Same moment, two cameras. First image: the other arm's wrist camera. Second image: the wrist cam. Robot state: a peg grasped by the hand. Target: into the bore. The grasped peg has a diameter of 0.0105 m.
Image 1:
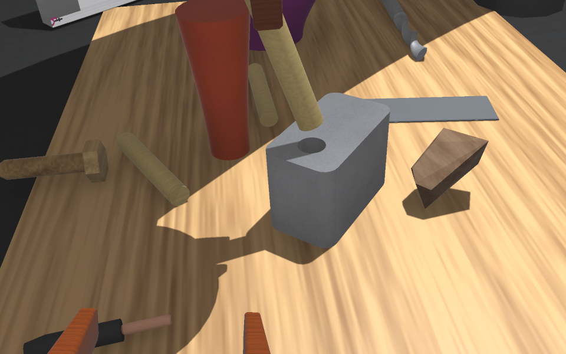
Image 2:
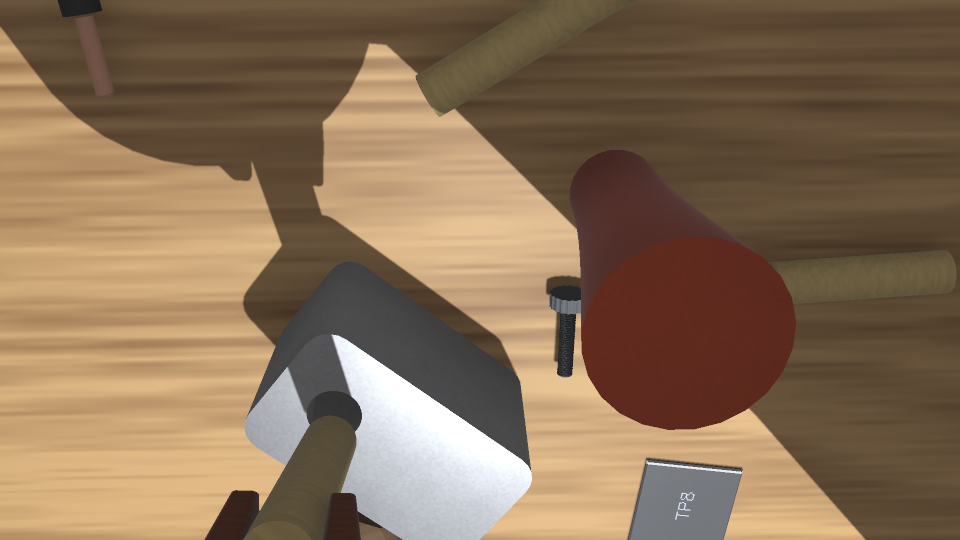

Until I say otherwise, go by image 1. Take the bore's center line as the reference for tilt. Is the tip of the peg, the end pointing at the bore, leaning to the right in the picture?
Yes

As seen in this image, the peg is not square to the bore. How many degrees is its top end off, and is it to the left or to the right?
18 degrees, to the left

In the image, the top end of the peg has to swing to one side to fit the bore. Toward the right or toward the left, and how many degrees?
Toward the right, 18°
